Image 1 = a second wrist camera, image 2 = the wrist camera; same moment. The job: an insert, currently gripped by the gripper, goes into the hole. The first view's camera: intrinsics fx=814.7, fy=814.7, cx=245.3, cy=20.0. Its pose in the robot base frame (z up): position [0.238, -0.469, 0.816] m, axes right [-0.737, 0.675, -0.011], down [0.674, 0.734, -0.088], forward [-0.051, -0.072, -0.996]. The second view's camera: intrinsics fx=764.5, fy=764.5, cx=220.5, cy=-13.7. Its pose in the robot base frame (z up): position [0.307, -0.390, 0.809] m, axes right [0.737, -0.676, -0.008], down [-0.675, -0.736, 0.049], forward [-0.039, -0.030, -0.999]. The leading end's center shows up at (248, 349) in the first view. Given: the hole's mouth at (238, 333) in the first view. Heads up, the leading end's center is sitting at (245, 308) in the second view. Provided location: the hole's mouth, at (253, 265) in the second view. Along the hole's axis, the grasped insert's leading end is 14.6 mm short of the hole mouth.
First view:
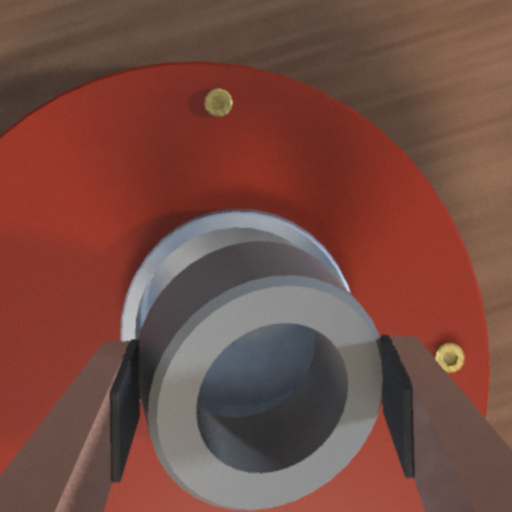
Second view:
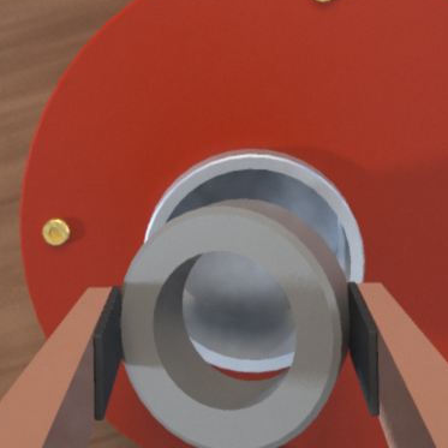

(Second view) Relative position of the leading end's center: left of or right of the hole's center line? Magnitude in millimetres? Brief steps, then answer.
Leading end at (245, 308), hole at (253, 265)
Gap along the axis ≈ 14.6 mm
Pushed straight in, it lands at (244, 273)
Its miss has a component of 9.9 px left
Scale that way ≈ 5.16 px/mm
Offset = 9.9 / 5.16 = 1.9 mm
Answer: Left, 1.9 mm
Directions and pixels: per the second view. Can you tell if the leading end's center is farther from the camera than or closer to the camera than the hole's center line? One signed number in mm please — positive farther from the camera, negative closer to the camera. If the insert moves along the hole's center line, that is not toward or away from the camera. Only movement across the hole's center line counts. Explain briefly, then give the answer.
The second view: leading end at (245, 308), hole at (253, 265)
The first view: leading end at (248, 349), hole at (238, 333)
Let g be the gap along the axis, d the offset away from the second view's camera, and s the offset to the right in the second view
s ≈ -1.9 mm
In the second view it looks 7.0 mm out along the axis: 0.39 g + 0.92 d + 0.01 s = 7.0
In the first view it looks 2.4 mm out along the axis: 0.28 g - 0.95 d + 0.13 s = 2.4
Solving: g = 14.5 mm, d = 1.5 mm
Answer: 1.5
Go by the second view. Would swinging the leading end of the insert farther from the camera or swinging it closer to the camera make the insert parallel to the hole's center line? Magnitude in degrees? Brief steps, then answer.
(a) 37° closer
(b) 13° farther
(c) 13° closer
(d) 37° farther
Leading end at (245, 308)
10 mm back along its center line: (229, 322)
If it were straight, that would be at (247, 337)
The difference has a component of 13.9 px closer to the camera
At about 6.03 px/mm, that's 13.9 / 6.03 = 2.3 mm
Its tail end leans asin(2.3 / 10) = 13° that way, so its leading end points farther from the camera
Answer: c
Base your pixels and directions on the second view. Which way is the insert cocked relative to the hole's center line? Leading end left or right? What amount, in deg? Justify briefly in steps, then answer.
Leading end at (245, 308)
10 mm back along its center line: (229, 322)
If it were straight, that would be at (247, 337)
The difference has a component of 16.5 px left
At about 6.17 px/mm, that's 16.5 / 6.17 = 2.7 mm
Its tail end leans asin(2.7 / 10) = 16° that way, so its leading end points right
Answer: Right, 16°
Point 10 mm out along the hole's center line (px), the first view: (237, 350)
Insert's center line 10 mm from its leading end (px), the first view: (266, 383)
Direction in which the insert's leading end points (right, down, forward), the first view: [-0.27, -0.13, 0.95]
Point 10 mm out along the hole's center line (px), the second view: (255, 288)
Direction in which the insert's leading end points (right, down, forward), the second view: [0.29, 0.17, 0.94]
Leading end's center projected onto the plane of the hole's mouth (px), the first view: (248, 324)
